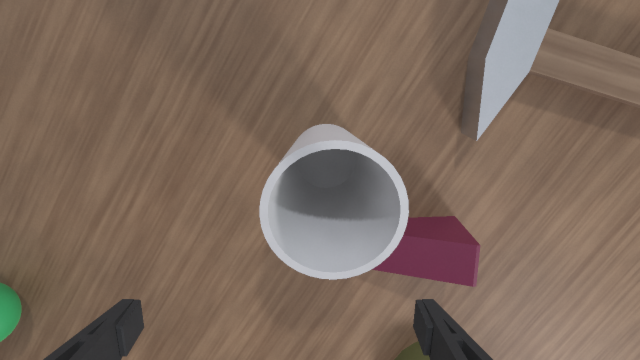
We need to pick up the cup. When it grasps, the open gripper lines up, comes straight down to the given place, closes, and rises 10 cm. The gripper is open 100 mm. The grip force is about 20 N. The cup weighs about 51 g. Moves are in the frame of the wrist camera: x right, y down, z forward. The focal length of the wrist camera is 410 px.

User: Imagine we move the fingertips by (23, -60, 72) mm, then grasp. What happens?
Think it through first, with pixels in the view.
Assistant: Open fingertips: (242, 159) and (425, 160)
Their height above the table: 35 mm
Way in: clear.
The fingers overlap it by 57 mm from their tips.
Width at the pads: 57 mm
Once gripped, the pads press on it head-on.
Weight: about 51 g
Center of mass: (329, 179), 8 mm horizontally from the middle of where it's gripped
The pads can hold that.
Answer: It's held firmly, and lifts cleanly.

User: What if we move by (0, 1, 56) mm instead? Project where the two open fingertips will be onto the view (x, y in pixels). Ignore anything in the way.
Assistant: (190, 279) and (388, 279)

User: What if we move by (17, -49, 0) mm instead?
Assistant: (190, 178) and (460, 180)
